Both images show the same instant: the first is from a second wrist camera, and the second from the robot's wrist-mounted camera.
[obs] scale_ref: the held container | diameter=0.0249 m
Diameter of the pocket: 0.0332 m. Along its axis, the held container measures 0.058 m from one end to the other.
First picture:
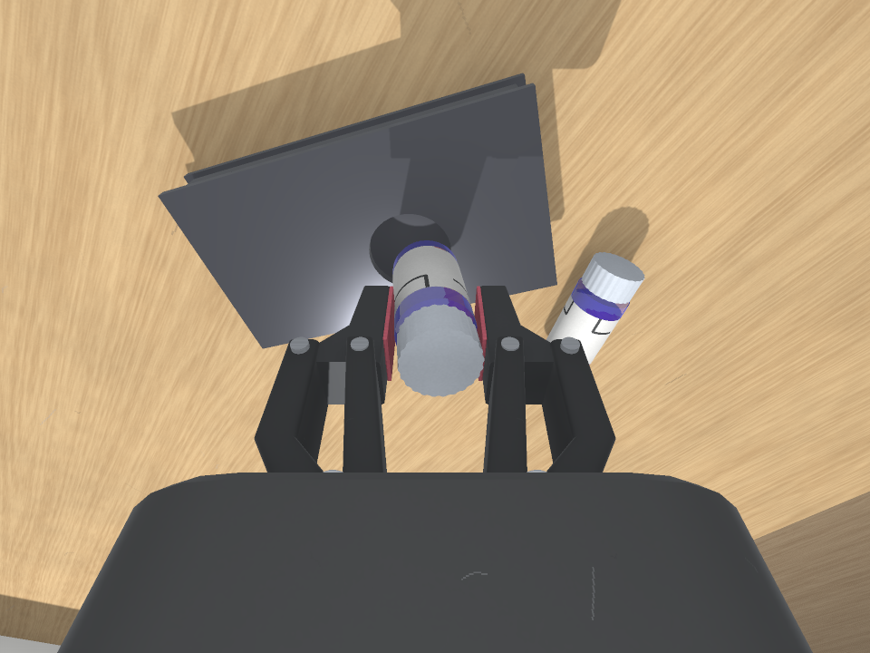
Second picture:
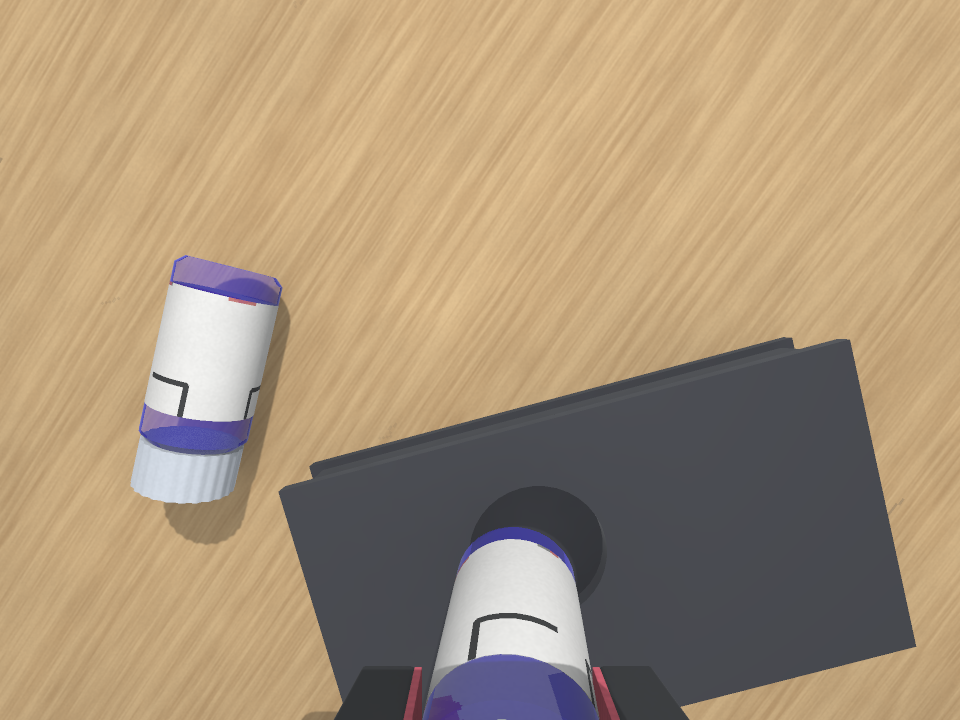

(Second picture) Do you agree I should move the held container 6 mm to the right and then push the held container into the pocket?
Not yet. Swing the held container's tail end 6.1° to the right and 3.3° toward the viewer, pivoting on its leading end. Then make that move, and push it straight in.
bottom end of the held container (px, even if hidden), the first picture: [425, 269]
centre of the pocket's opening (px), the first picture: [410, 252]
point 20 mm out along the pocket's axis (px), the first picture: [407, 279]
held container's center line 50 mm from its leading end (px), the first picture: [438, 346]
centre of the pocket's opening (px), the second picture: [538, 553]
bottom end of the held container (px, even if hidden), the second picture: [515, 576]
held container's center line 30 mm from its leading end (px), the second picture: [512, 692]
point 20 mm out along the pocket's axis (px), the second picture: [550, 601]
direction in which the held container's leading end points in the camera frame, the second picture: [0.09, -0.15, 0.99]
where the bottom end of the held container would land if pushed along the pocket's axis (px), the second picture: [511, 551]
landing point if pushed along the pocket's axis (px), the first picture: [425, 254]
